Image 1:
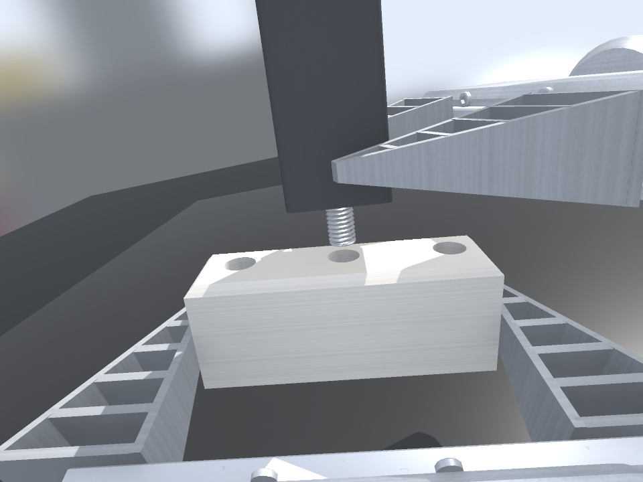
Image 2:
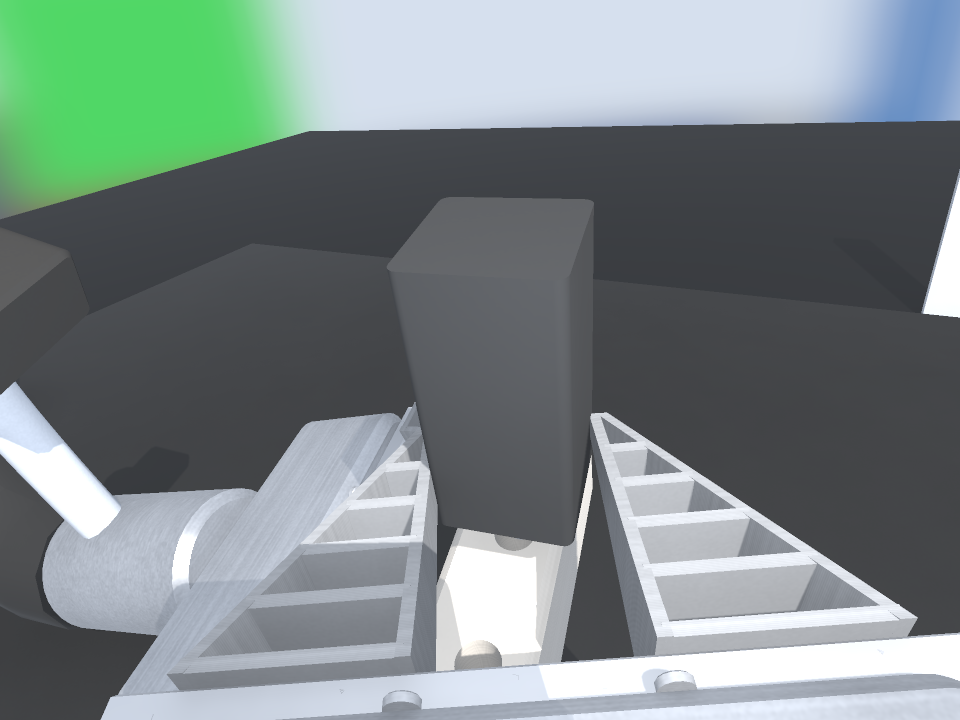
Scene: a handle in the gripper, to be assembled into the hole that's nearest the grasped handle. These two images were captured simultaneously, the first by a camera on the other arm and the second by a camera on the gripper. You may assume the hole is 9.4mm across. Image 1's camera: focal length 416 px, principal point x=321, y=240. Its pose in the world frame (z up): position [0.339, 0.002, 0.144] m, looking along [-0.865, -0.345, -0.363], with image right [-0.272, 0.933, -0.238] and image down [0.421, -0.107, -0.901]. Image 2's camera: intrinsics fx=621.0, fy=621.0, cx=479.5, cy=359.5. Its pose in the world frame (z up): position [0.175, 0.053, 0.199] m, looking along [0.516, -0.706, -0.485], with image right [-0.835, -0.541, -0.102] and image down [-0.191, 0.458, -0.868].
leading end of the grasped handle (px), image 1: x=342, y=242
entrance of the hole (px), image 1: x=343, y=255
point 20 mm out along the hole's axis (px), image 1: x=338, y=188
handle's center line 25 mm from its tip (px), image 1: x=333, y=156
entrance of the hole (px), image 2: x=514, y=533
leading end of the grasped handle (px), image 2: x=522, y=525
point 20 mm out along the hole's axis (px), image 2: x=505, y=474
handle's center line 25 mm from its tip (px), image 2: x=515, y=446
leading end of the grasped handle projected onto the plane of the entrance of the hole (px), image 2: x=524, y=535
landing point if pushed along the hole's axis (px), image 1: x=343, y=252

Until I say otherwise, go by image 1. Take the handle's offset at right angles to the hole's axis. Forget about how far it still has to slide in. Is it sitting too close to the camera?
No

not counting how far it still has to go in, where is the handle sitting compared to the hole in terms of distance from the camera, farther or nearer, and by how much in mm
farther, 2.3 mm

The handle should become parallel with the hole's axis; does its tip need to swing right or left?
left

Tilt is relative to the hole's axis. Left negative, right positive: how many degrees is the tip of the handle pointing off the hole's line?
2°

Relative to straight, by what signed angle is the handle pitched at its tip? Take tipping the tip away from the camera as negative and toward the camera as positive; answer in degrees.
+2°

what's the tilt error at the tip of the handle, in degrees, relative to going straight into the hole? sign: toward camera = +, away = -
+2°

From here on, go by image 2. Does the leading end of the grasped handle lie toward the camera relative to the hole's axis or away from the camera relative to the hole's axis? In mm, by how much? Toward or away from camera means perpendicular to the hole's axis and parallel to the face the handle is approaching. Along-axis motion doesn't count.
toward, 0.9 mm

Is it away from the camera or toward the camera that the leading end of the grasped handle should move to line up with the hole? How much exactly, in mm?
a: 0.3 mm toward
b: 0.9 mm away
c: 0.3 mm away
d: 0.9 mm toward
b
